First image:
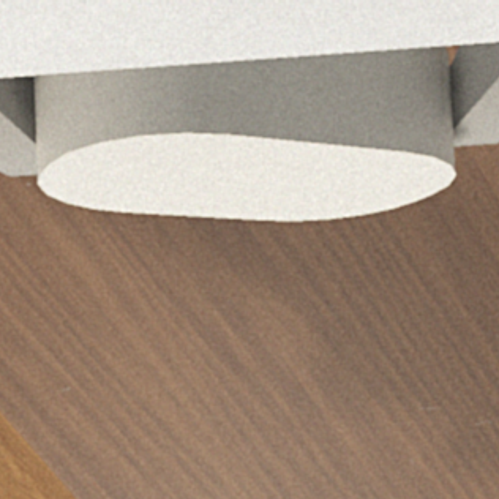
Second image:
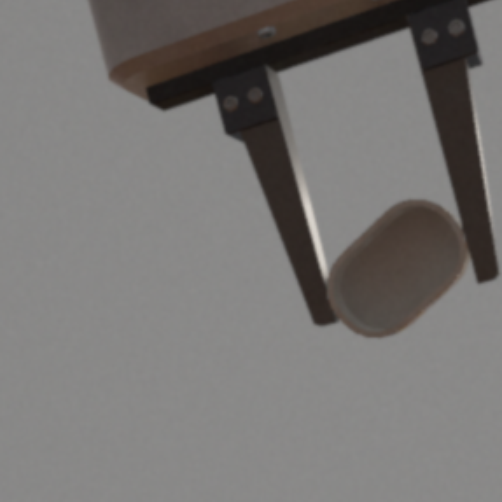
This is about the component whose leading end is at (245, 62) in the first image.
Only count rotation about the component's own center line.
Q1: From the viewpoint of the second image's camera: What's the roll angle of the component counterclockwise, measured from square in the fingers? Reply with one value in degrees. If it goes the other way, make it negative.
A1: 27
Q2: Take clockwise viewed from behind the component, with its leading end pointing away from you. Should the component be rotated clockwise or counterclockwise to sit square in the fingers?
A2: Counterclockwise
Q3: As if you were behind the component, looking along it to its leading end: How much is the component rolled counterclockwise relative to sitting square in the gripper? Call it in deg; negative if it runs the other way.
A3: -27
